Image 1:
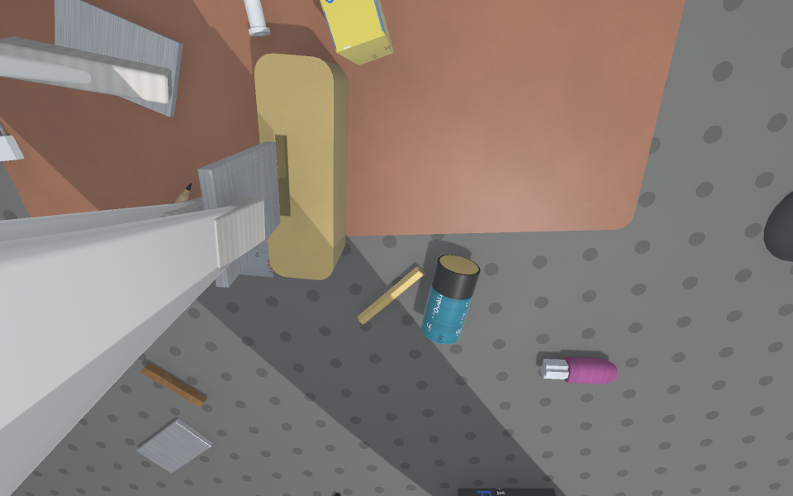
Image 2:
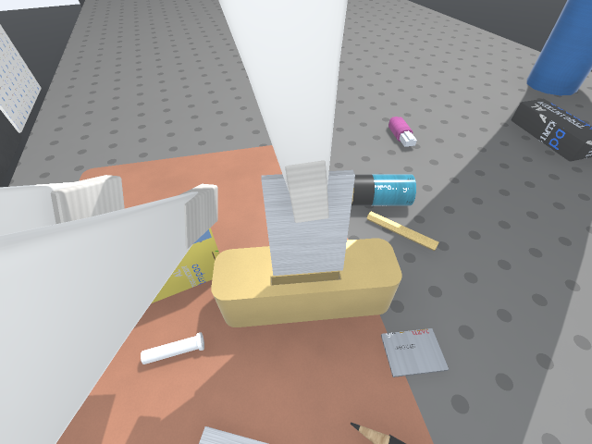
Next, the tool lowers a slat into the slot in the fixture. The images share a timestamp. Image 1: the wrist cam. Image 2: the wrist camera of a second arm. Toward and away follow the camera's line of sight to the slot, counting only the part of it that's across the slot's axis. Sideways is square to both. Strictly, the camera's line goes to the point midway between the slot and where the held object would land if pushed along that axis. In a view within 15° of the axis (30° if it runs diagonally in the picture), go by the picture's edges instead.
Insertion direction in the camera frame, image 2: [0.01, 0.67, 0.74]
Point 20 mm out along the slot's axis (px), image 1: (265, 187)
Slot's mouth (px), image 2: (305, 277)
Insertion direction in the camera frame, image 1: [0.06, -0.40, 0.91]
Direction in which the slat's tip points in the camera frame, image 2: [0.01, 0.73, 0.68]

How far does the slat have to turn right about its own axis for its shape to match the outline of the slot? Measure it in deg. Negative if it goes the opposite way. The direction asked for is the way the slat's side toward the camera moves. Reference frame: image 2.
0
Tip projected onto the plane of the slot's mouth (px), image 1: (280, 179)
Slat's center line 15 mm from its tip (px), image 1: (263, 192)
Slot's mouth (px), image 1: (282, 177)
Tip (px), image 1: (273, 183)
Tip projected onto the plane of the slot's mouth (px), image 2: (307, 279)

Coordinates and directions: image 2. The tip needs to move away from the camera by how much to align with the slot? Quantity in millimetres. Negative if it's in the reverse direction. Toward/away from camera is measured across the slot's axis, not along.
0.8

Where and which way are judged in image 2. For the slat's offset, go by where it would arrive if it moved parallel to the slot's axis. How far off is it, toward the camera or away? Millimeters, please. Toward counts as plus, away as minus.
+0.8 mm

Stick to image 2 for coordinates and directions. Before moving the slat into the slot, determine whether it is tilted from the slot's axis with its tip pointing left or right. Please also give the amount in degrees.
0°

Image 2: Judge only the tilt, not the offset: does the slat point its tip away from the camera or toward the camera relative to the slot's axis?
Toward
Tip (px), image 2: (308, 270)
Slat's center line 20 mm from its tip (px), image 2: (308, 245)
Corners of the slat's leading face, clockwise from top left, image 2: (273, 270), (341, 265), (343, 270), (273, 276)
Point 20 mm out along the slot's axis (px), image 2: (305, 256)
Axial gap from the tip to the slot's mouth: 8.8 mm

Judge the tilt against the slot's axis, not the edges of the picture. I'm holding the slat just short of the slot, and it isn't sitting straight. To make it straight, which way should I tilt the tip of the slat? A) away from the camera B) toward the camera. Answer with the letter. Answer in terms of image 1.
B
